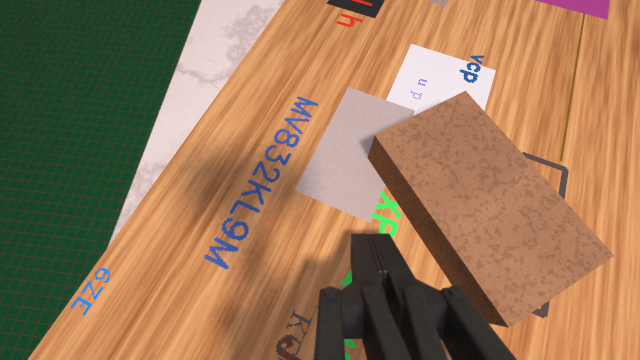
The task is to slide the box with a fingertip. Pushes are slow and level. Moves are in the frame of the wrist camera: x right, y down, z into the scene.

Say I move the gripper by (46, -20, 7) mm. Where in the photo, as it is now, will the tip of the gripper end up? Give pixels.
(451, 206)

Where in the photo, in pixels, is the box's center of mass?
(470, 198)

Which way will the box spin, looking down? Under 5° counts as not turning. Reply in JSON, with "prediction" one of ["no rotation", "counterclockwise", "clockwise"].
{"prediction": "no rotation"}

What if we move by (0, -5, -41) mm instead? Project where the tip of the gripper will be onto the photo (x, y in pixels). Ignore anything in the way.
(389, 258)

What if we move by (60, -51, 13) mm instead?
(470, 152)

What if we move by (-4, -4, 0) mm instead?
(362, 239)
